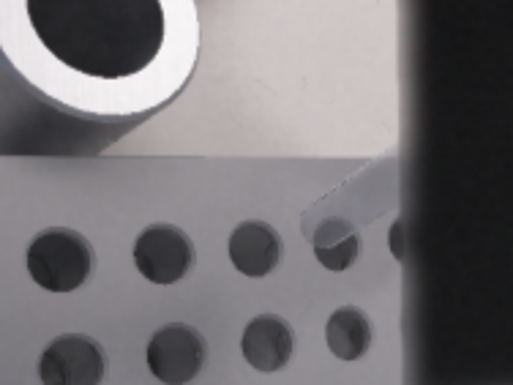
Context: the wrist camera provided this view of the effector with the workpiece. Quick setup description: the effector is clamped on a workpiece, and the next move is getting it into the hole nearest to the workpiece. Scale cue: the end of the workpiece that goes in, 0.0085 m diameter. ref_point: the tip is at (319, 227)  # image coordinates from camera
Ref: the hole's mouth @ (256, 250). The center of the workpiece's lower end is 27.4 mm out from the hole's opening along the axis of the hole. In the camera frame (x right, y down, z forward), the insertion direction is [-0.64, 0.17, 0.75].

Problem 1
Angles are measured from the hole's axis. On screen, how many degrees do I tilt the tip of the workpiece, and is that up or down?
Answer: 8°, up

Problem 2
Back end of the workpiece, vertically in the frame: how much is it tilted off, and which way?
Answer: 8°, up

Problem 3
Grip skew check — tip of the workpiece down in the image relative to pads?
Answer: yes
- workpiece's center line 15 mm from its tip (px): (362, 197)
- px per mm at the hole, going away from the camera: 4.5
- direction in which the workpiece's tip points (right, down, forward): [-0.61, 0.30, 0.73]
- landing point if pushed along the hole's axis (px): (248, 254)
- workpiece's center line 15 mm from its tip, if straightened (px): (364, 210)
